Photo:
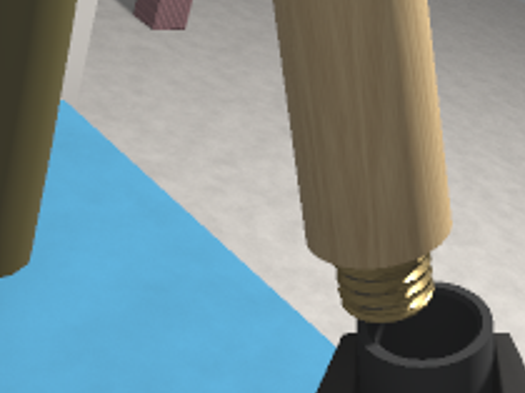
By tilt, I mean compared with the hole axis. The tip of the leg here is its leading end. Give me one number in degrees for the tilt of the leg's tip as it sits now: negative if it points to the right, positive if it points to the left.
-3.4°
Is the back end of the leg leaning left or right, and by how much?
Left, 3.4°
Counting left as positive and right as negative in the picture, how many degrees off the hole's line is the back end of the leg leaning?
3.4°
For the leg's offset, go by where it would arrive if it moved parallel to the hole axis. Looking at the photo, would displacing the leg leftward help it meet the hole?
No
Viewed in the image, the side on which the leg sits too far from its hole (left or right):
Left
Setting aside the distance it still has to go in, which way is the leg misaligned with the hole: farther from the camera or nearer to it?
Farther
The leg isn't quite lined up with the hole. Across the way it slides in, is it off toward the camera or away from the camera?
away
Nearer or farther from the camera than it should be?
farther
